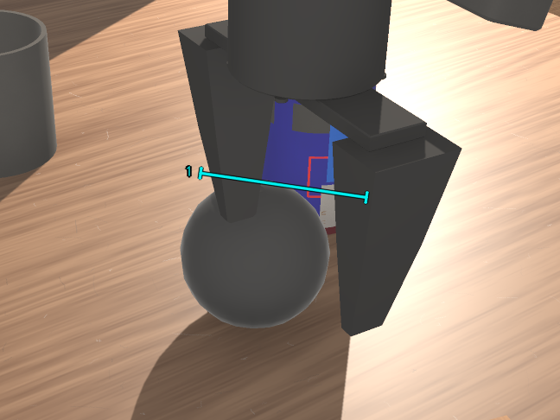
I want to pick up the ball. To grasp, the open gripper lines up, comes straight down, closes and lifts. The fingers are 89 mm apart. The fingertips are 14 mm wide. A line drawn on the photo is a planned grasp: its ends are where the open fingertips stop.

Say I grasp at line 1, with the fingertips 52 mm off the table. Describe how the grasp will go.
The fingers miss it, and close on air.
